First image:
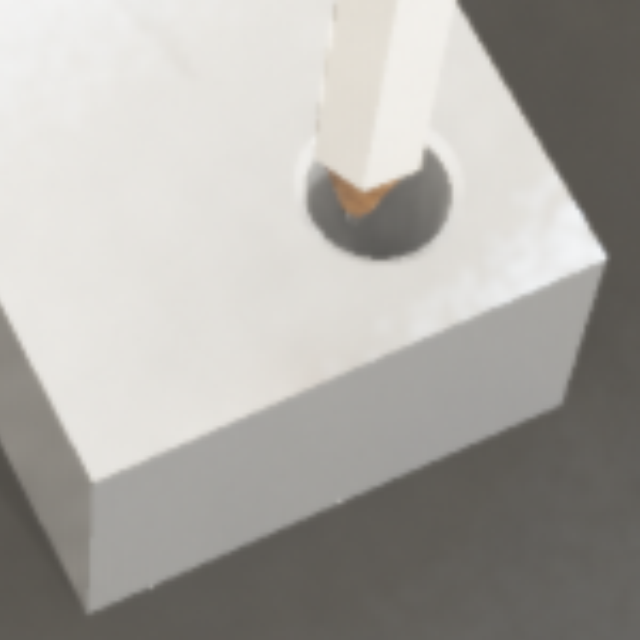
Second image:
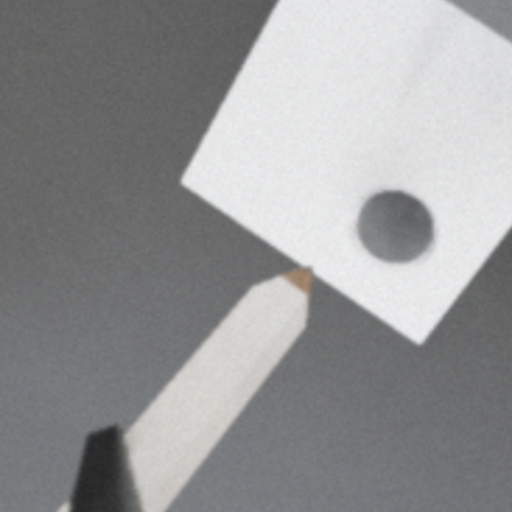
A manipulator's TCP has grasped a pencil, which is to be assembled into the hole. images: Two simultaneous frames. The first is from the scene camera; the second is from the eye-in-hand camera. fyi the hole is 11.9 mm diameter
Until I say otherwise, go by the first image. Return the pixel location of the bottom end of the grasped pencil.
[353, 219]
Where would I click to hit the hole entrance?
[379, 187]
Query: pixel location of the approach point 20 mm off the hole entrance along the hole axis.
[400, 69]
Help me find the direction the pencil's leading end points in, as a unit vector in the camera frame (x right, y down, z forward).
[0.00, 0.43, 0.91]
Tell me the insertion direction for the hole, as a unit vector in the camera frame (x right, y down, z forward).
[0.00, 0.42, 0.91]
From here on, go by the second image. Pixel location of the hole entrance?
[392, 230]
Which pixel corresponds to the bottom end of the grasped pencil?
[310, 267]
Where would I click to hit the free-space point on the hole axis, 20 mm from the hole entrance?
[352, 283]
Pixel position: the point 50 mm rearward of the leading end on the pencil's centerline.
[178, 430]
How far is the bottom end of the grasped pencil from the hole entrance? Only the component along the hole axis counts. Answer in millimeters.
11.6 mm
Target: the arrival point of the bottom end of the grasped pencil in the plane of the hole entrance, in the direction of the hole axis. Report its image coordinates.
[335, 237]
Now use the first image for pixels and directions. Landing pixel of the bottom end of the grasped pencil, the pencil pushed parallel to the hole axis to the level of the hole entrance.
[342, 283]
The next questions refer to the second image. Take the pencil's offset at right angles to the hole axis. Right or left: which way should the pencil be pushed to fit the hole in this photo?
It should be pushed to the right.
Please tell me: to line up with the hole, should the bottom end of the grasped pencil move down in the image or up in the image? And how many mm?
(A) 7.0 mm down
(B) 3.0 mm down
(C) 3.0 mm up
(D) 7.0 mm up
C
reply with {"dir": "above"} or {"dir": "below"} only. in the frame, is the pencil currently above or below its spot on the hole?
{"dir": "below"}
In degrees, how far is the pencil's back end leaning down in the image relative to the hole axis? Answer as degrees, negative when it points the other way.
0
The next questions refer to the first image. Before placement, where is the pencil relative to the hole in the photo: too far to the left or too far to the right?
It's too far to the left.
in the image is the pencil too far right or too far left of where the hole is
too far left
